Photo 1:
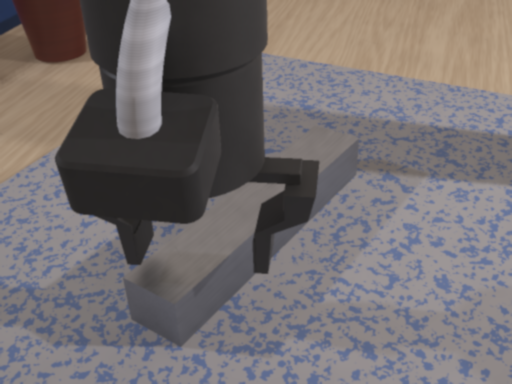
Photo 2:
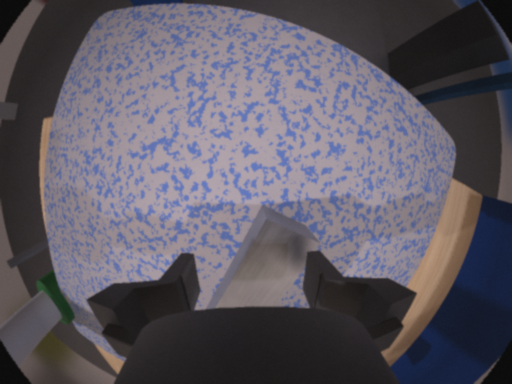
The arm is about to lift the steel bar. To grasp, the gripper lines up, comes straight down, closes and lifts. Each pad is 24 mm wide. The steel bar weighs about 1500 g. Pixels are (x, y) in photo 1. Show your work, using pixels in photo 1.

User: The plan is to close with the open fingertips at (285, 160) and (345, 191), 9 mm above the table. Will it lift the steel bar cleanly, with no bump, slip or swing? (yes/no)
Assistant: Way in: clear.
The fingers overlap it by 20 mm from their tips.
Width at the pads: 40 mm
Once gripped, the pads press on it about 15° from head-on.
Weight: about 1500 g
Center of mass: (259, 217), 65 mm horizontally from the middle of where it's gripped
That's more twist than the pads can resist.
Answer: no
